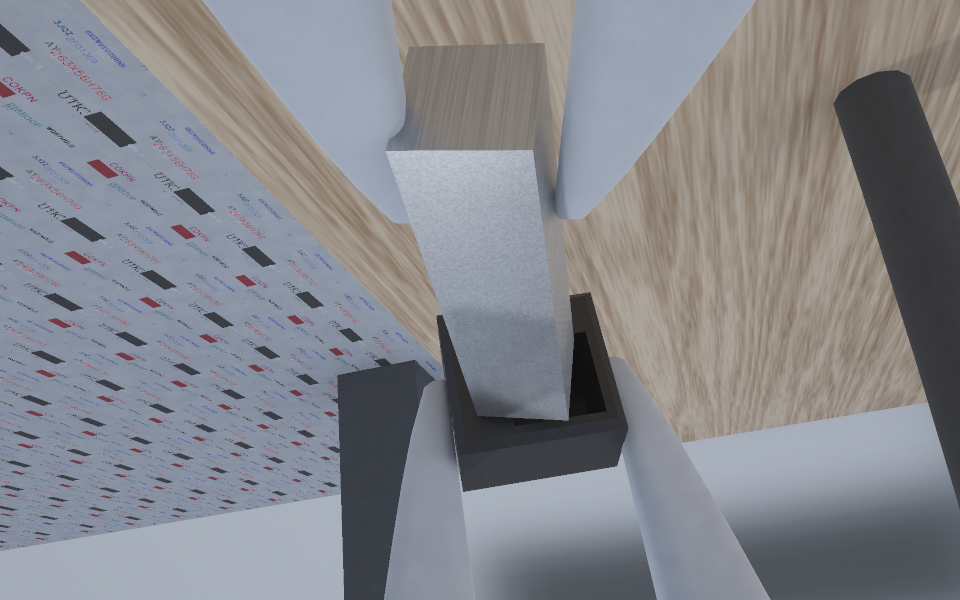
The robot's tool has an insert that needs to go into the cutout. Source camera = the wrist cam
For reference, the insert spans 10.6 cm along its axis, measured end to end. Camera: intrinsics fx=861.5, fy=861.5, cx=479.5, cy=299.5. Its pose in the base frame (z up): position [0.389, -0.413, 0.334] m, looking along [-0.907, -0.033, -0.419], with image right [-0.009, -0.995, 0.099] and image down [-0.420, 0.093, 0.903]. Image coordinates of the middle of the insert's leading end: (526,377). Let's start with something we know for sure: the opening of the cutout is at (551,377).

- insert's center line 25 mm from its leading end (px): (517,331)
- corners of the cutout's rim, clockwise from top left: (498,345), (585,331), (606,411), (514,426)
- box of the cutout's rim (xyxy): [498, 331, 606, 426]
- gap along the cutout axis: 3.5 mm
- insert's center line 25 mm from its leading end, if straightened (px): (528,330)
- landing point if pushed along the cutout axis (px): (526,382)

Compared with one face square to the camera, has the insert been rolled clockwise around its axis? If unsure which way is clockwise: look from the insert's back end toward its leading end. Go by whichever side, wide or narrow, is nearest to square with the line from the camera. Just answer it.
yes

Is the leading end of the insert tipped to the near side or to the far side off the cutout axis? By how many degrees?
far side, 1.5 deg

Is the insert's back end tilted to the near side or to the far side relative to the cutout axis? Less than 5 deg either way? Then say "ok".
ok

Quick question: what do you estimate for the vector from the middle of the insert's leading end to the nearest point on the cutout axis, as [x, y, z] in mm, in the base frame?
[-0.1, -7.0, -0.9]

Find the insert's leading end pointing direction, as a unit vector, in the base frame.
[-0.98, -0.12, 0.13]

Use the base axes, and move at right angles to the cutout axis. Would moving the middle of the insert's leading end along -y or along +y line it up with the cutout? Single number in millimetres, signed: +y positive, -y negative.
-7.0

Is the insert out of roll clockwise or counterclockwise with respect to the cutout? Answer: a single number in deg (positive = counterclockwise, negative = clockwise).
-16.2

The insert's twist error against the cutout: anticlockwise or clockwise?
The twist error is clockwise.

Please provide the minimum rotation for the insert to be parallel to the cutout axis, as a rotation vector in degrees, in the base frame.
[-1, 0, -7]

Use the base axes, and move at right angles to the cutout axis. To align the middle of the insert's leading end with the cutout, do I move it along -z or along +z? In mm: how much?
-z, 0.9 mm

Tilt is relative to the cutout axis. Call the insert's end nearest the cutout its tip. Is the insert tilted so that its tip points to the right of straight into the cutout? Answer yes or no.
yes

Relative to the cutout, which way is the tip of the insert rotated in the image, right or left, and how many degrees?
Right, 6.6 degrees

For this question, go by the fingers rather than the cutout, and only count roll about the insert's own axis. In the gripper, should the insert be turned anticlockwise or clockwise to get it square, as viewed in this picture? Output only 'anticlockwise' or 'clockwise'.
anticlockwise

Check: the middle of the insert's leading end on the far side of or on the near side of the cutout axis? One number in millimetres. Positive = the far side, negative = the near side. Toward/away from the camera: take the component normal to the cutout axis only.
-2.3

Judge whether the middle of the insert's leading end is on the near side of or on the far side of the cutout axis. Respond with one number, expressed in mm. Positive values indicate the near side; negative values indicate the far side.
2.3
